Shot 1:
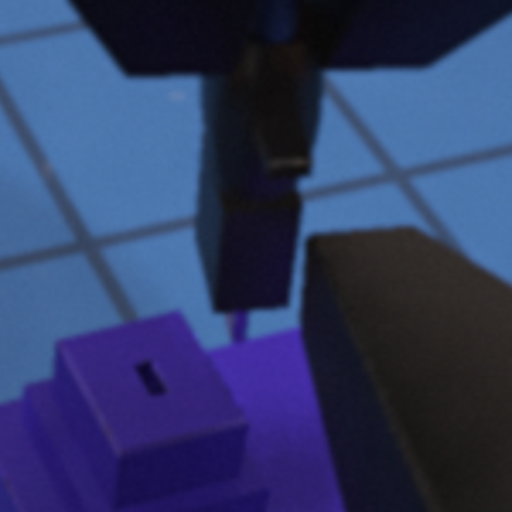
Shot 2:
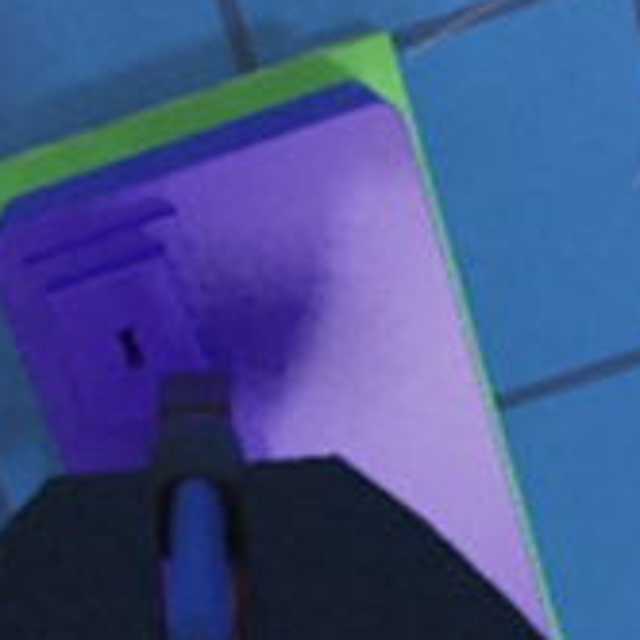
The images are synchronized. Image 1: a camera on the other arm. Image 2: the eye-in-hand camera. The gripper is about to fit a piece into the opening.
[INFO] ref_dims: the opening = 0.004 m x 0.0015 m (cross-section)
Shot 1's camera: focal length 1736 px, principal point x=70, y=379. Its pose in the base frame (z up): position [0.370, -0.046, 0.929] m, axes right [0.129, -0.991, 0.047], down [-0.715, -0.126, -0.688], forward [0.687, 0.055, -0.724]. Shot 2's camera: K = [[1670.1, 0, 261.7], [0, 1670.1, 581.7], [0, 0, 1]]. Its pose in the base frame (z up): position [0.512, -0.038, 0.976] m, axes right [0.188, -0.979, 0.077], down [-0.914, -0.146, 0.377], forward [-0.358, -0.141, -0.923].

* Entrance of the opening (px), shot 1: x=151, y=377
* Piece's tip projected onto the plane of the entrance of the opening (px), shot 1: x=222, y=399
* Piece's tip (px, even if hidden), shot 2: x=197, y=401
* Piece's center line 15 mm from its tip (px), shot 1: x=249, y=186
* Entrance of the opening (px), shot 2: x=131, y=348
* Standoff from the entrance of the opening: 9 mm
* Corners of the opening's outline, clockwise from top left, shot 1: x=133, y=363, x=150, y=359, x=168, y=391, x=152, y=395
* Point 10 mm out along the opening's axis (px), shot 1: x=160, y=292
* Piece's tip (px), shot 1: x=234, y=327
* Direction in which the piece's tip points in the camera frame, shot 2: [-0.04, -0.39, 0.92]
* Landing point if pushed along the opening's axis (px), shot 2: x=193, y=375
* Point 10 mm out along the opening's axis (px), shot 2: x=131, y=376
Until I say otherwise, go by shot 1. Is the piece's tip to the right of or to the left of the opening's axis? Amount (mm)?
6 mm right
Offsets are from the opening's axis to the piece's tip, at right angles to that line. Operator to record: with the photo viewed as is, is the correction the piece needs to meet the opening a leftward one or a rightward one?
Leftward
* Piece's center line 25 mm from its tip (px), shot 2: x=197, y=495
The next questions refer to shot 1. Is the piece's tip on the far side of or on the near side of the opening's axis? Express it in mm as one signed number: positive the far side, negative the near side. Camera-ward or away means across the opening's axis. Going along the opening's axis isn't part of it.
-1
